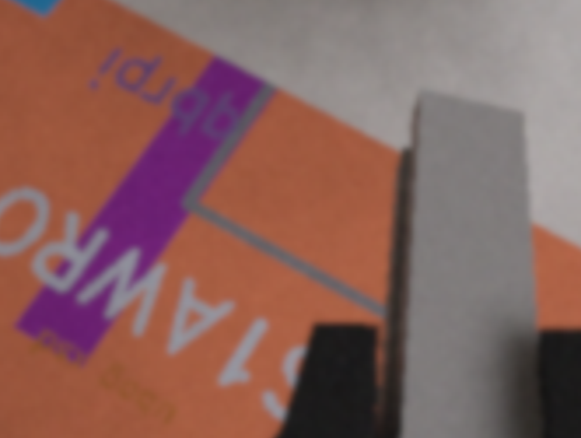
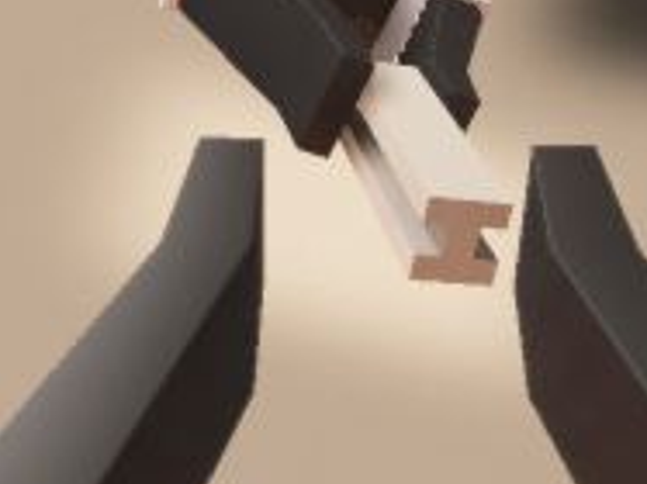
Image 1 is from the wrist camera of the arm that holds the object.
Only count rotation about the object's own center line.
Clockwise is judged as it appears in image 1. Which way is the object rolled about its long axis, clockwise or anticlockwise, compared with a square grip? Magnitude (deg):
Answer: 12° clockwise
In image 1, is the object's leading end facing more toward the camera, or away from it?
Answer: Away
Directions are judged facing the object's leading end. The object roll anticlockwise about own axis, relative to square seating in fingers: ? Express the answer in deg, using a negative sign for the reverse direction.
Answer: 12
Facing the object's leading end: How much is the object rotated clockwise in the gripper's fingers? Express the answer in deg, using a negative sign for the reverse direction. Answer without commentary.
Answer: -12
